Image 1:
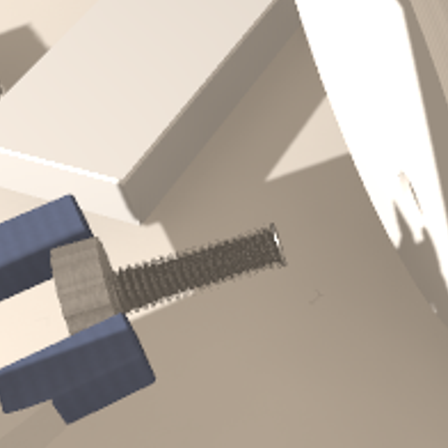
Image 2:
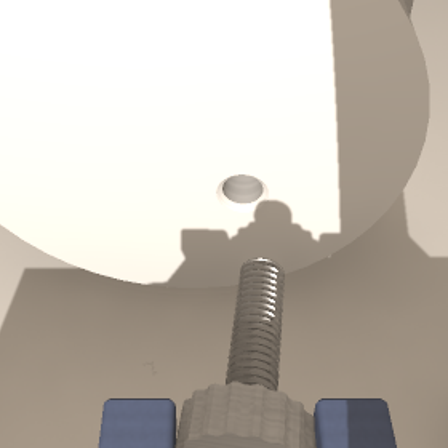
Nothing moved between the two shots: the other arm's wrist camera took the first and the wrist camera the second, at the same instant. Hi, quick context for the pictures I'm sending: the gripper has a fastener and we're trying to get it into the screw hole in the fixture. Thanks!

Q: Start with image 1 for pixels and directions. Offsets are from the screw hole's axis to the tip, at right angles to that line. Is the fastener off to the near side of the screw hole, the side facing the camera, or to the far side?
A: near

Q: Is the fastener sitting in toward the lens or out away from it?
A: in

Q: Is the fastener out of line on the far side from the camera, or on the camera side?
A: On the camera side, 7 mm.

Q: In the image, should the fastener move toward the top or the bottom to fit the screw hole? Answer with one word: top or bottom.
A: bottom

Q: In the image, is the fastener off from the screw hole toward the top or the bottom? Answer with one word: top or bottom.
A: top

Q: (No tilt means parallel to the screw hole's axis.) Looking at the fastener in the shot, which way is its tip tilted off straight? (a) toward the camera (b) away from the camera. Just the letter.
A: a

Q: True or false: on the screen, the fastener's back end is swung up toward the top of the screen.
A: True

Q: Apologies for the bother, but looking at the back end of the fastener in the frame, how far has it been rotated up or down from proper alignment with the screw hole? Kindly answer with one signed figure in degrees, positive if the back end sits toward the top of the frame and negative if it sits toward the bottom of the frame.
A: +5°
